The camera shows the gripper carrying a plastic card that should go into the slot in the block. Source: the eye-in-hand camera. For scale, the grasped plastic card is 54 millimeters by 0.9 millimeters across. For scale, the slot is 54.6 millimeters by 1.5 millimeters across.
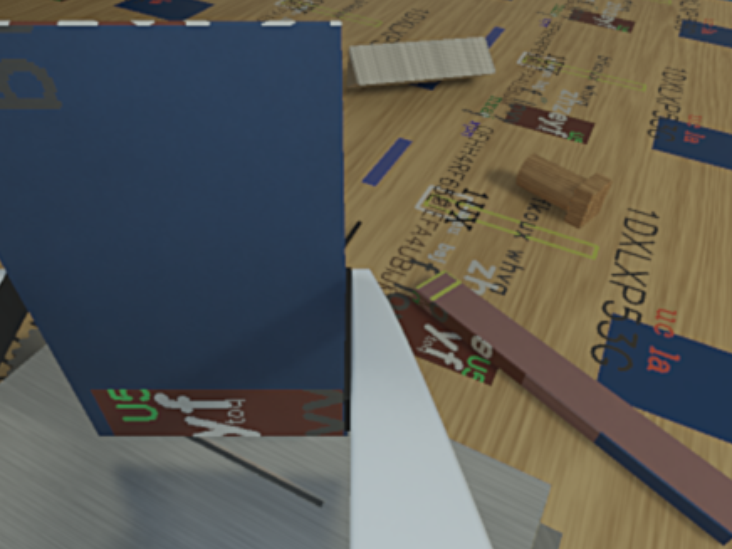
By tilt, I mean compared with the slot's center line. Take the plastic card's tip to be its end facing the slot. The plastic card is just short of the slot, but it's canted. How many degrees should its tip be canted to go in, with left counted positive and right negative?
+3.2°
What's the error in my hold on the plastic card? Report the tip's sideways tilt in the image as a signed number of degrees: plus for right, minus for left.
3.2°
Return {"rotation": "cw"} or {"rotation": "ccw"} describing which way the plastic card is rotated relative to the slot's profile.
{"rotation": "ccw"}
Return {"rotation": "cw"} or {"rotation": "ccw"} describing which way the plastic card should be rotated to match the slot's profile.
{"rotation": "cw"}
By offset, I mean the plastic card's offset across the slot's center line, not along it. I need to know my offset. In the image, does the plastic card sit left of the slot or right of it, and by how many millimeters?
Right of it, 1.8 mm
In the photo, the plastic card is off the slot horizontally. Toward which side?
The right side
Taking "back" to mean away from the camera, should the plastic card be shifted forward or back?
back
